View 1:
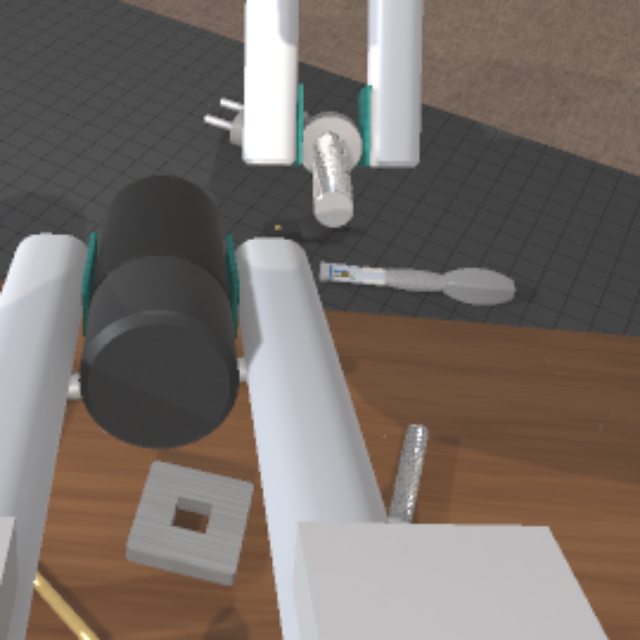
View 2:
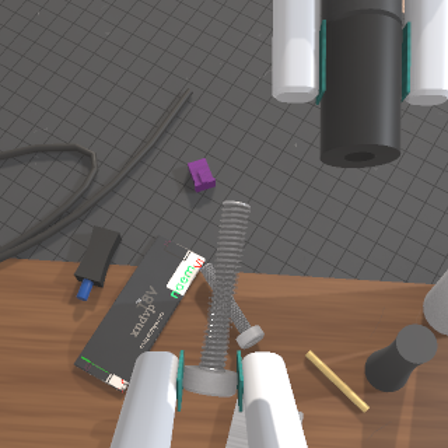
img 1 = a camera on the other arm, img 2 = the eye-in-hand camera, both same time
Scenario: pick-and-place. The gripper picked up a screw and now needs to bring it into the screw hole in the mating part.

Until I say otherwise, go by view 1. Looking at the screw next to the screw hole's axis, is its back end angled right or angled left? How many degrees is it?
Right, 7.0°
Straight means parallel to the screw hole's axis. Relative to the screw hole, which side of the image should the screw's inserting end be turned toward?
Right
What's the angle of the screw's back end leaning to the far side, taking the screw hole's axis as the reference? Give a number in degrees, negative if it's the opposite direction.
4.5
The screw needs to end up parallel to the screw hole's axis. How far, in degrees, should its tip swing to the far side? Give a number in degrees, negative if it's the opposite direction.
4.5
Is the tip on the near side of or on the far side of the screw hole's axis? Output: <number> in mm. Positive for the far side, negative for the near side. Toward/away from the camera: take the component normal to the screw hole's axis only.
8
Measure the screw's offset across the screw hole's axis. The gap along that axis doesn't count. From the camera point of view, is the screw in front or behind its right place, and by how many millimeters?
Behind, 8 mm
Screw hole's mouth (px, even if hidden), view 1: [161, 230]
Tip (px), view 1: [333, 209]
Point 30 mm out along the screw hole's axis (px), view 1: [162, 175]
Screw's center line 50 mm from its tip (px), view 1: [329, 143]
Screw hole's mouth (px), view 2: [359, 156]
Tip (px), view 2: [236, 203]
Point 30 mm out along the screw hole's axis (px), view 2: [358, 265]
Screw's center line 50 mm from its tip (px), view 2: [209, 382]
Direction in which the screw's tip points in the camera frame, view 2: [0.15, -0.99, -0.05]
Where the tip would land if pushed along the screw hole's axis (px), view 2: [237, 155]
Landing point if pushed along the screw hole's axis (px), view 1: [344, 236]
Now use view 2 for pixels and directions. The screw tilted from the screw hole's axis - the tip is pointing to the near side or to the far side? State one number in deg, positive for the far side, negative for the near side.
-1.6
